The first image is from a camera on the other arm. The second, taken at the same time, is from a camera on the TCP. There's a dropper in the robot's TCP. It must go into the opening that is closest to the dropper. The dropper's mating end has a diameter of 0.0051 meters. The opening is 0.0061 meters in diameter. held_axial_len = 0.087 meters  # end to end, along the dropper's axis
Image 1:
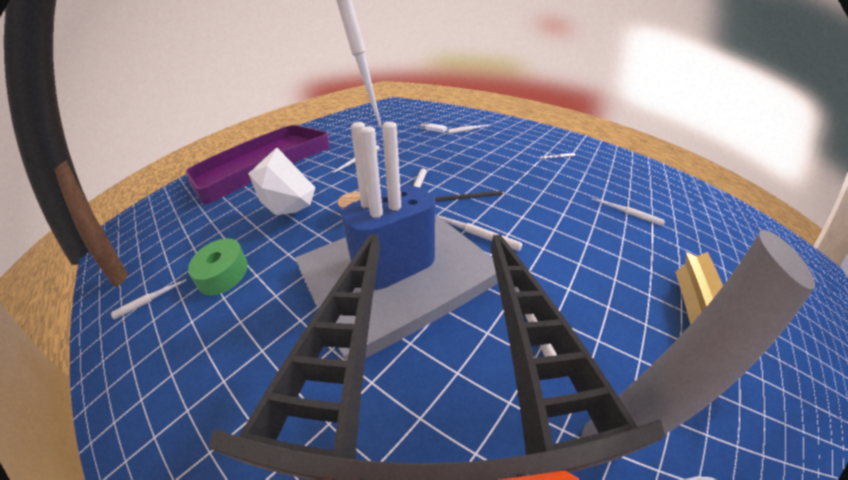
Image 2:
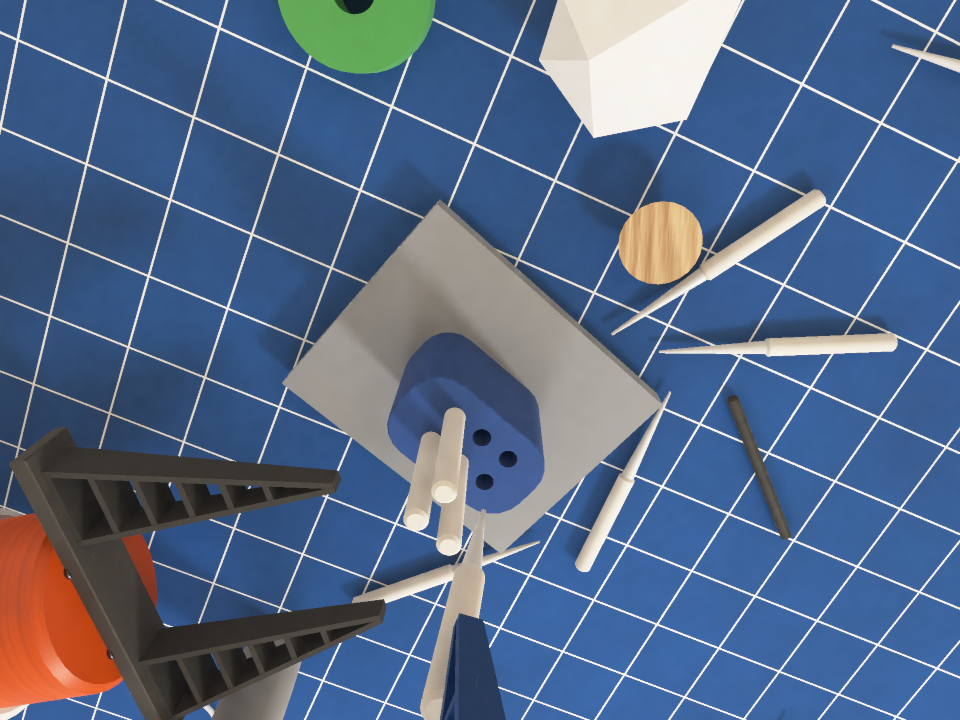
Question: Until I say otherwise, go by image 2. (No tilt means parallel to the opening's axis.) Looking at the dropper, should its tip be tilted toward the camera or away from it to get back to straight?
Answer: toward

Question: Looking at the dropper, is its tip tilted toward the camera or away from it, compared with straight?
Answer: away

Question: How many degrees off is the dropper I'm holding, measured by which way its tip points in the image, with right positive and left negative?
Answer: 3°

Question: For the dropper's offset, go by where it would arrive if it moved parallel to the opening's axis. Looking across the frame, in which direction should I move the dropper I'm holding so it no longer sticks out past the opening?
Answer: To the left.

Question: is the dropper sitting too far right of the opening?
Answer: yes

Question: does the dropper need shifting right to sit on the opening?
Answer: no
